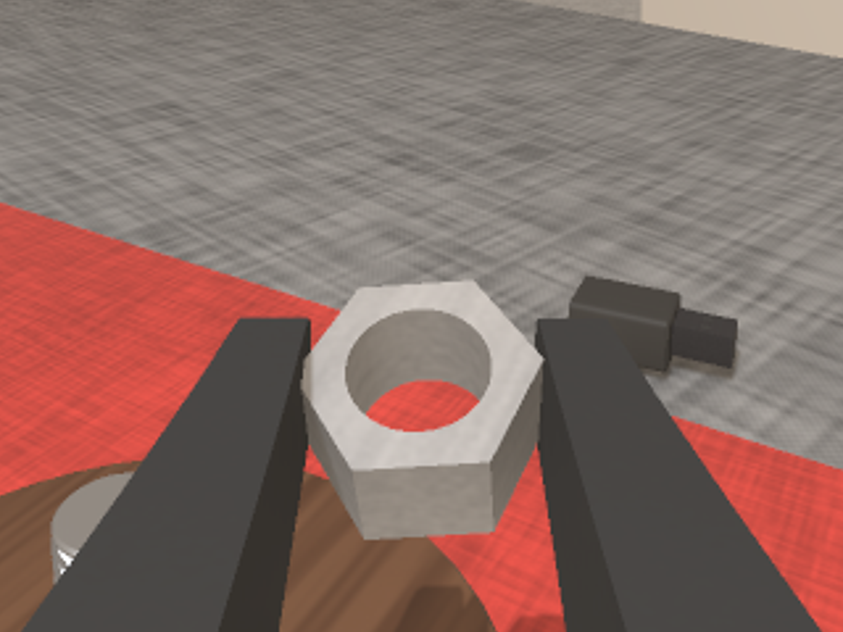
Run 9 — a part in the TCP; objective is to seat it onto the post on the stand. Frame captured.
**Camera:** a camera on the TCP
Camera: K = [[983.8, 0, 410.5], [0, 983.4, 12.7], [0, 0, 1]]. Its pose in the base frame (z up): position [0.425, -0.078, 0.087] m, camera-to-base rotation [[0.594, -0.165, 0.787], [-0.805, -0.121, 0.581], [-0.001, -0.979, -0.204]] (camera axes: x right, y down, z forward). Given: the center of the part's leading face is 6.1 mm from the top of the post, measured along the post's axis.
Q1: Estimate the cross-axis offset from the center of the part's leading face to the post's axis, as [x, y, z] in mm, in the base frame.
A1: [-15.0, 19.5, 0.0]

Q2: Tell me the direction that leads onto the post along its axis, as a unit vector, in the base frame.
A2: [0.00, 0.00, -1.00]

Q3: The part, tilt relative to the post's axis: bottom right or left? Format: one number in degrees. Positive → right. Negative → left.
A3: 7

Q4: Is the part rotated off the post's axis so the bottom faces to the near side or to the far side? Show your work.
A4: If it were straight, the part would be seen about 55° from end-on
It's seen about 35° from end-on
Its top leans 55 - 35 = 20° to the near side, so its bottom points to the far side
Final answer: Far side

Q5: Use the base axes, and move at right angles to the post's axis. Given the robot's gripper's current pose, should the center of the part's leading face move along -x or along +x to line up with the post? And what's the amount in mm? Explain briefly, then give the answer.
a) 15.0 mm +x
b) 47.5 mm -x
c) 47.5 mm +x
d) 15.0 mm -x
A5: Move right ≈ -24.3 mm, along [0.72, -0.70, 0.00]
Move to the far side ≈ 3.5 mm, along [0.70, 0.72, 0.00]
x: -24.3 × 0.72 + 3.5 × 0.7 = -15.0 mm
Final answer: d
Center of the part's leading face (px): [426, 438]
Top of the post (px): [115, 510]
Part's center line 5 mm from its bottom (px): [421, 397]
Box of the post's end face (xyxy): [51, 471, 177, 555]
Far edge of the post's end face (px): [122, 471]
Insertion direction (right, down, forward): [0.00, 0.98, 0.20]
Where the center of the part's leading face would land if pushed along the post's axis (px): [425, 506]
